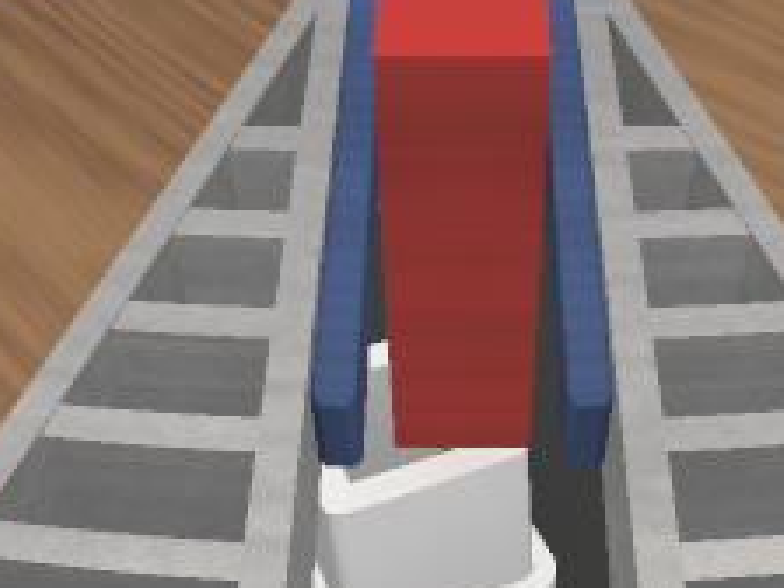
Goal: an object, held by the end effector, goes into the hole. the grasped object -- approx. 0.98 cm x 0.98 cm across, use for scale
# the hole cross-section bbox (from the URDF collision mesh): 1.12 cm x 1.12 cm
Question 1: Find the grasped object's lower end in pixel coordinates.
(461, 396)

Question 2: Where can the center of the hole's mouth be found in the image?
(392, 414)

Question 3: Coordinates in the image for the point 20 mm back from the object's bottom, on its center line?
(461, 223)

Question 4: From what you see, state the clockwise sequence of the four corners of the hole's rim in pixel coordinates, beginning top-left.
(304, 389), (431, 350), (485, 438), (350, 483)

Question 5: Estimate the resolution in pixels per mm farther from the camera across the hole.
8.9

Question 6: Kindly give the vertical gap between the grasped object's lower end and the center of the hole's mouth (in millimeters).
4.9

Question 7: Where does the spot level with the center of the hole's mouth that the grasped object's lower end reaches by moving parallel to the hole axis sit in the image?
(465, 437)

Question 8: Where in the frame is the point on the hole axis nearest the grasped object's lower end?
(387, 373)

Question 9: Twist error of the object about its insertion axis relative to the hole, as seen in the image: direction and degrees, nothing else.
clockwise 23°

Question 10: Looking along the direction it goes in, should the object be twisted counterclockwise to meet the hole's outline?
Yes.

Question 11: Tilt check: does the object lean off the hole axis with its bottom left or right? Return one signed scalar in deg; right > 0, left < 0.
-2

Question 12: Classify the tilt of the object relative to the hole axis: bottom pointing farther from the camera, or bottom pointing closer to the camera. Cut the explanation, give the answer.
Farther

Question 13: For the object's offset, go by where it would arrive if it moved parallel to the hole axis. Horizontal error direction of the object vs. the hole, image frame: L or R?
R

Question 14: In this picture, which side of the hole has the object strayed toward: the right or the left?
It has strayed toward the right.

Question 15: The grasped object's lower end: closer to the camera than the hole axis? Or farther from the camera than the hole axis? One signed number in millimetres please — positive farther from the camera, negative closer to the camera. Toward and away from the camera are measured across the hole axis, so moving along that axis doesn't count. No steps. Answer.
-3.3

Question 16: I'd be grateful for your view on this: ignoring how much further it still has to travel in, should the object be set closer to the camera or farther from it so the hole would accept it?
farther
